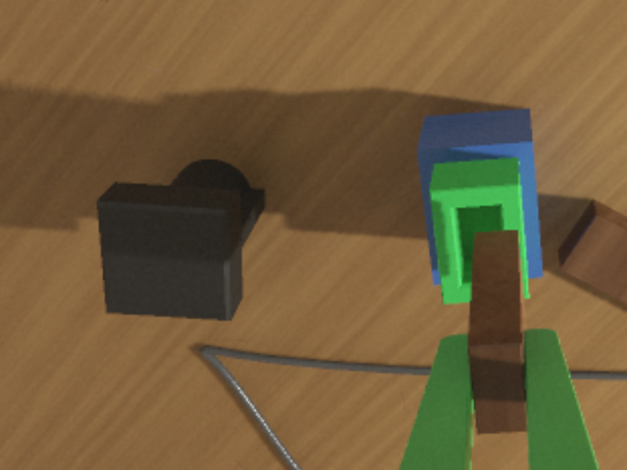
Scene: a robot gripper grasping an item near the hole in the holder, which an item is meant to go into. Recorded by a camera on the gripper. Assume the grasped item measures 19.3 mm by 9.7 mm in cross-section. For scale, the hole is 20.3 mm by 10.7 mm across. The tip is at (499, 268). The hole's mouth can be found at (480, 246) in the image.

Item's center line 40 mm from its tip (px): (499, 383)
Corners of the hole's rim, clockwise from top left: (453, 209), (499, 206), (506, 282), (461, 285)
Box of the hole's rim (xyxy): [453, 206, 506, 285]
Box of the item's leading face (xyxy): [476, 230, 522, 304]
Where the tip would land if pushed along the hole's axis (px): (499, 248)
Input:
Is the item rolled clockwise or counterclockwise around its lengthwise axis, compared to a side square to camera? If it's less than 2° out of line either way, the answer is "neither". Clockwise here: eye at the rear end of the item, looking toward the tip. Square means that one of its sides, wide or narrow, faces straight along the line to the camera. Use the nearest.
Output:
Counterclockwise
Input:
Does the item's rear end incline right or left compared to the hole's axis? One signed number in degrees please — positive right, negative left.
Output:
0
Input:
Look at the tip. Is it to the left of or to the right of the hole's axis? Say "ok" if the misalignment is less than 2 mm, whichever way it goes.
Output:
Right
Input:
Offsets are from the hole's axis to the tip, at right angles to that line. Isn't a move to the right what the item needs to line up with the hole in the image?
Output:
No
